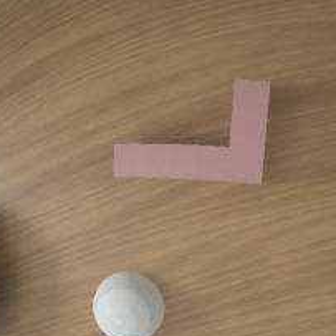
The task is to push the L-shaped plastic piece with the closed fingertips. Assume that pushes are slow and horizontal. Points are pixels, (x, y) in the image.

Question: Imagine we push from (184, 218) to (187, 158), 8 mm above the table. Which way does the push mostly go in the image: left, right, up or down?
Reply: up

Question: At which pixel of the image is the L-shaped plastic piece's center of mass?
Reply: (208, 147)

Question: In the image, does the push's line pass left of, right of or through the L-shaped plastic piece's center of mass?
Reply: Left of it

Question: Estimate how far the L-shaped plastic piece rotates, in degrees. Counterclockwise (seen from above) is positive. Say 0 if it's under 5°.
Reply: -10
